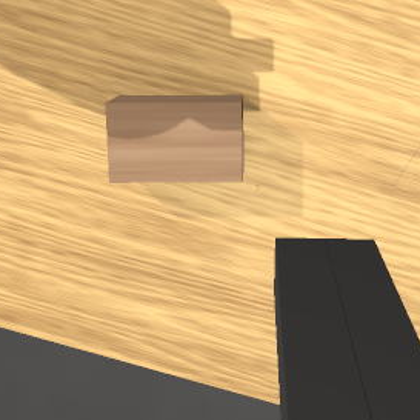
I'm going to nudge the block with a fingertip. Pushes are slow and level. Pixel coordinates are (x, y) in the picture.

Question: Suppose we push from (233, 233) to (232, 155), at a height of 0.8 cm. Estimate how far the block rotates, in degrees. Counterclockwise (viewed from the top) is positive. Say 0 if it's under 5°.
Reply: 20
